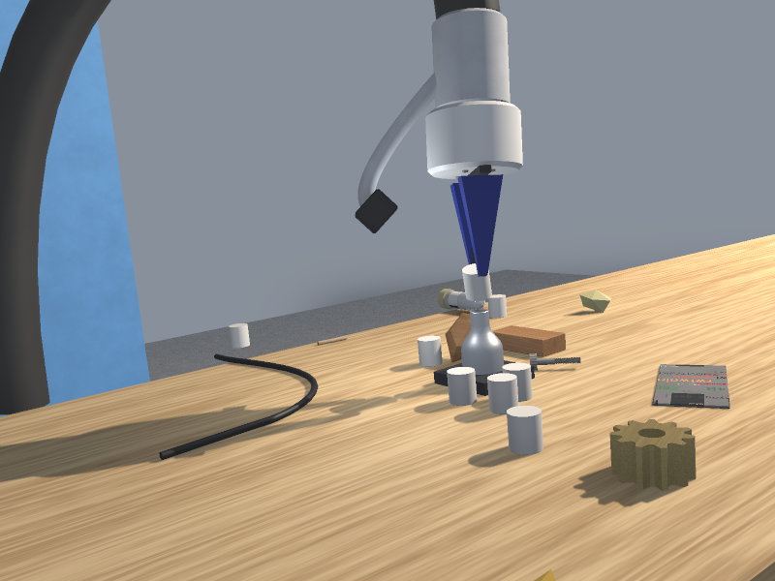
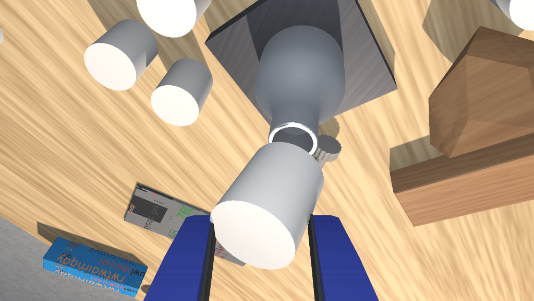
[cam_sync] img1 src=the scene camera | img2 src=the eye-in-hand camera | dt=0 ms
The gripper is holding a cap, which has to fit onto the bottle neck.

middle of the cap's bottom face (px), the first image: (478, 295)
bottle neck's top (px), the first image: (479, 310)
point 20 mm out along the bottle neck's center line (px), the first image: (477, 287)
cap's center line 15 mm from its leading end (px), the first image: (476, 279)
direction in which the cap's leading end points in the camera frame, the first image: [0.18, 0.89, 0.41]
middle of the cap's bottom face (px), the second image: (287, 173)
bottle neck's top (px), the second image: (292, 143)
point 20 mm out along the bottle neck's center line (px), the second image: (286, 191)
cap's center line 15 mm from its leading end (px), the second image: (267, 208)
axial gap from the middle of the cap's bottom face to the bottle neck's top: 13 mm
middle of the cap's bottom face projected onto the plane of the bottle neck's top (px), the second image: (290, 144)
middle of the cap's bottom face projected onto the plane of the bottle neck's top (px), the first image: (480, 310)
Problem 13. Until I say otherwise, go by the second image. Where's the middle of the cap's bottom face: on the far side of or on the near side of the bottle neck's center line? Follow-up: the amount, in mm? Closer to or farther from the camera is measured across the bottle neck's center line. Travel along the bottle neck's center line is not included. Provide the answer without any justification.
1 mm to the far side
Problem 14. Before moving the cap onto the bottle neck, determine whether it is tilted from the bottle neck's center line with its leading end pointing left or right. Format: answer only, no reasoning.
right
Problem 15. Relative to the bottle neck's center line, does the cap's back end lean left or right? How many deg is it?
15° left
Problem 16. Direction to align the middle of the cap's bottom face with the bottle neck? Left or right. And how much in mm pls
1 mm right
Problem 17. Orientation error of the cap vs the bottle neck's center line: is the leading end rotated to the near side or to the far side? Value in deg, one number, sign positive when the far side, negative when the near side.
6
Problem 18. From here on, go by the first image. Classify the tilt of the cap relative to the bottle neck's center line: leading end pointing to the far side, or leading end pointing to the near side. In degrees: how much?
16° to the far side
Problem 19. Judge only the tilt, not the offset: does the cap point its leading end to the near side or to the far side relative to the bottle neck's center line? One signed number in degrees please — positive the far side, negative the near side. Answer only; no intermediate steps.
16
